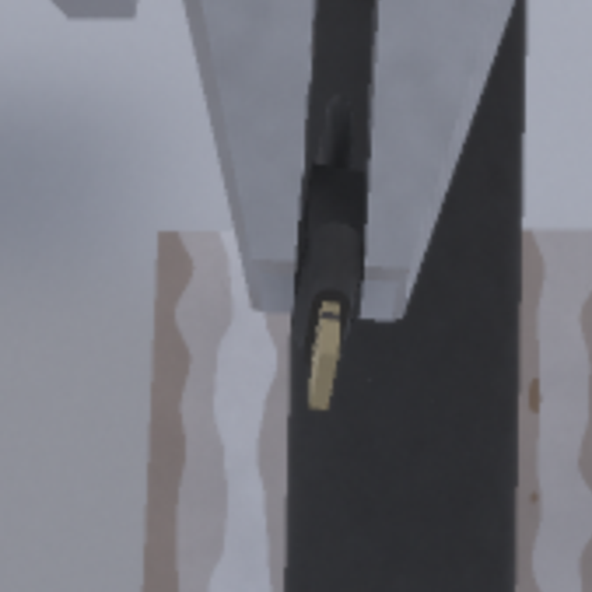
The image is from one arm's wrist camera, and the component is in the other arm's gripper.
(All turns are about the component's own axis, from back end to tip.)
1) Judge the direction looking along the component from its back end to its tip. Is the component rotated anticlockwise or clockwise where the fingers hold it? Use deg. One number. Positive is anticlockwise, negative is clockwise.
7
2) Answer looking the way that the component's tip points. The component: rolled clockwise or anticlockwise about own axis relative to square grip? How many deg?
Anticlockwise, 7°
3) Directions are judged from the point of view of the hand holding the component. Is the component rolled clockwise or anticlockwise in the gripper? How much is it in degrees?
Anticlockwise, 7°
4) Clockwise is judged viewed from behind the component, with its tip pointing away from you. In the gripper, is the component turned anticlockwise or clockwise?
Anticlockwise
